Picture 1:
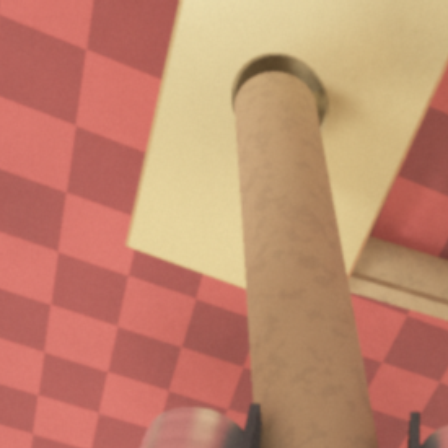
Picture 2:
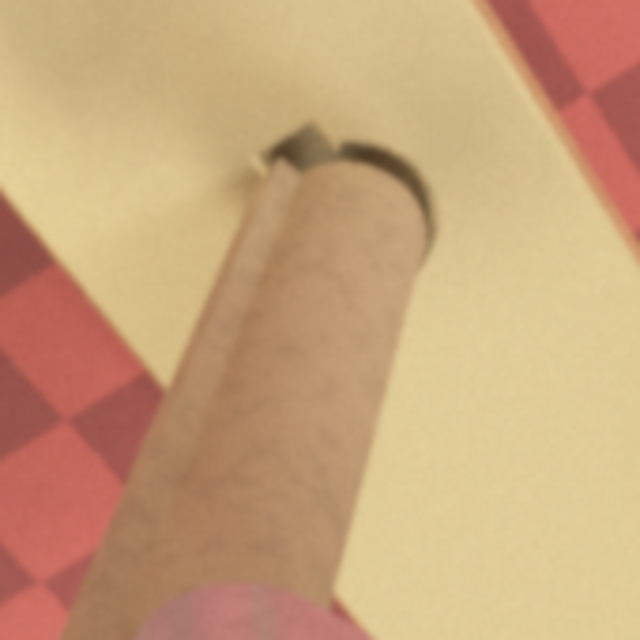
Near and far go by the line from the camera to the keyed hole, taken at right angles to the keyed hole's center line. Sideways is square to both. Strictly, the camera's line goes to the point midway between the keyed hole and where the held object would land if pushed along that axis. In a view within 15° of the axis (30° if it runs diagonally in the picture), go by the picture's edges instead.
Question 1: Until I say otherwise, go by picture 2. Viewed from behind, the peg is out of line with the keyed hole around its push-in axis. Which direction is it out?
Counterclockwise
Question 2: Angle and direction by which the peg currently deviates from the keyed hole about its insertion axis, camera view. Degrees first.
20° counterclockwise
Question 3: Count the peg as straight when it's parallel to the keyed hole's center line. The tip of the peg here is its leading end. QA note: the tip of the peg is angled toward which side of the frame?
Right
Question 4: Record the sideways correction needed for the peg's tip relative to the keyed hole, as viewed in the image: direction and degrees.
Left, 15°
